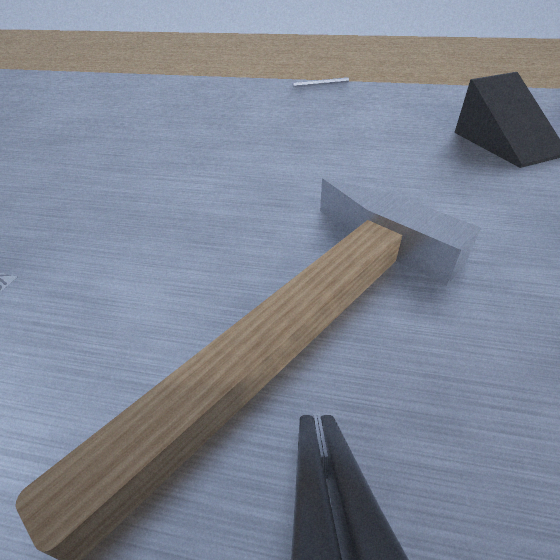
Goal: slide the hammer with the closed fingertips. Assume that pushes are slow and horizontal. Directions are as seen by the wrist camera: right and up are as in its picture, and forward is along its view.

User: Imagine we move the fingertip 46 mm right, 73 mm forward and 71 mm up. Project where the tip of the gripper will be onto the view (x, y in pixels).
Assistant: (386, 247)

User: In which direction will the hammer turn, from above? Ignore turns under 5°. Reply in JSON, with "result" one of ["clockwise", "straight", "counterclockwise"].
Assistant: {"result": "clockwise"}

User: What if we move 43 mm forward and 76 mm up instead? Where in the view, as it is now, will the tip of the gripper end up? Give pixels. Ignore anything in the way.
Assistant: (307, 230)

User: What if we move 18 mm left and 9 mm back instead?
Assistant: (265, 433)
